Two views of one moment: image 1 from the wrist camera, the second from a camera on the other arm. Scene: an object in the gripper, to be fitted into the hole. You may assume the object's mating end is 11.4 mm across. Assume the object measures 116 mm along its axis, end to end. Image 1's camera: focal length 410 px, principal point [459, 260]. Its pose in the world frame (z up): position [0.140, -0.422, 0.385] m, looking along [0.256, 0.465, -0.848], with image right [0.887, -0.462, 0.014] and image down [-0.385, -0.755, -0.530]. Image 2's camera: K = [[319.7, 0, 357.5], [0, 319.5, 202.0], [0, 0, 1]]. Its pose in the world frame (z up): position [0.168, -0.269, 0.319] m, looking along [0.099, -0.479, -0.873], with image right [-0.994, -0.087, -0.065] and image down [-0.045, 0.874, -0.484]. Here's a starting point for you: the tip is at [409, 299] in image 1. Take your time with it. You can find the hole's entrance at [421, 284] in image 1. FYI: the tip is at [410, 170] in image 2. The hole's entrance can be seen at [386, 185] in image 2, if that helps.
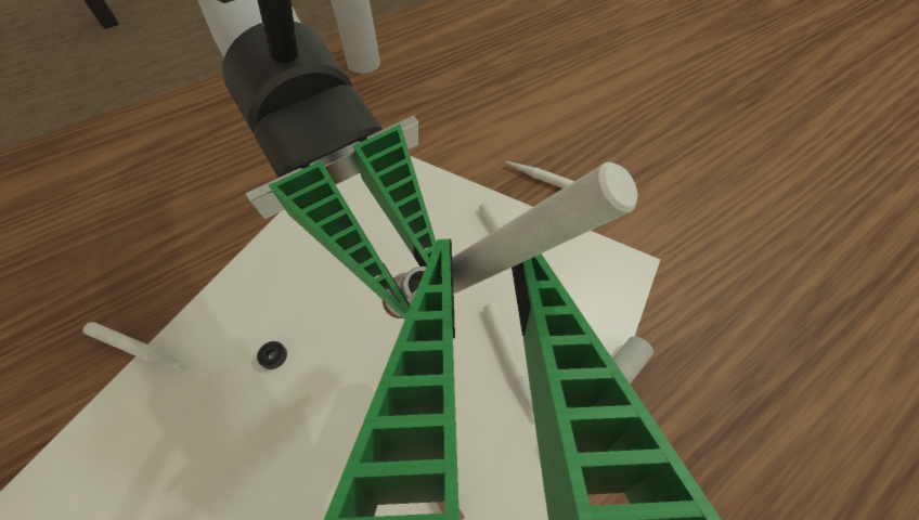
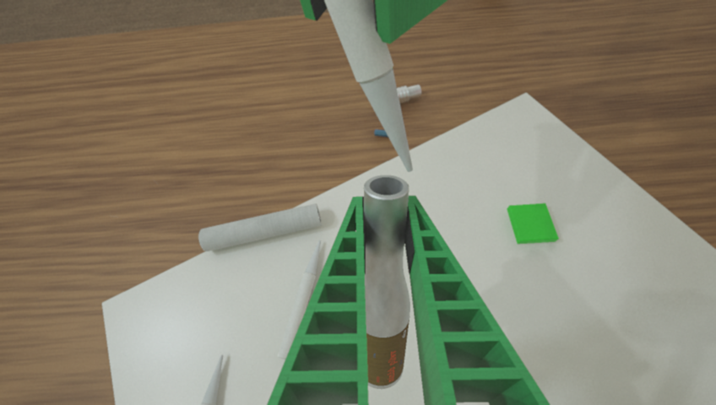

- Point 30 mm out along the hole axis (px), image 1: [431, 277]
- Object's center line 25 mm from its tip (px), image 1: [435, 285]
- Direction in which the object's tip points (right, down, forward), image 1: [-0.51, 0.30, 0.81]
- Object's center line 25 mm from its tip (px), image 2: [388, 110]
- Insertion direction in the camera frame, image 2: [0.02, 0.82, 0.58]
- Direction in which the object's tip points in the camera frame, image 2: [0.38, 0.76, 0.52]
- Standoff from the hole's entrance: 4.7 mm
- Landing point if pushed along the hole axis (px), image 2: [409, 180]
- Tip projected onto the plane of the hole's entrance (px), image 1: [408, 300]

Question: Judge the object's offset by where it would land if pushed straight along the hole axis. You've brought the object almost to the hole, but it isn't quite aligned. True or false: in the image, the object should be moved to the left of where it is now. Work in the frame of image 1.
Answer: False

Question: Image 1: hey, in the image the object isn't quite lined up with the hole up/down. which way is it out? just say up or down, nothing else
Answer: down

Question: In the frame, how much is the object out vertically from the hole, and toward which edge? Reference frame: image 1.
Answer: 7.6 mm, toward the bottom edge

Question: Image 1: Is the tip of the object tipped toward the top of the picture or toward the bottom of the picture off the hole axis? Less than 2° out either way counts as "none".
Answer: Down

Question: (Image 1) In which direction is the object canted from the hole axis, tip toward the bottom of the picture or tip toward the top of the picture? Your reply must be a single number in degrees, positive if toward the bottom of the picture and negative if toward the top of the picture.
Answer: 10

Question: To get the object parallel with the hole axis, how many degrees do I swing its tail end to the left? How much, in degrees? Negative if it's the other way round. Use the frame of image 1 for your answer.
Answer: 19

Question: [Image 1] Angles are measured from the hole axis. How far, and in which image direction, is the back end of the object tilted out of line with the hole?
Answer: 19° to the right
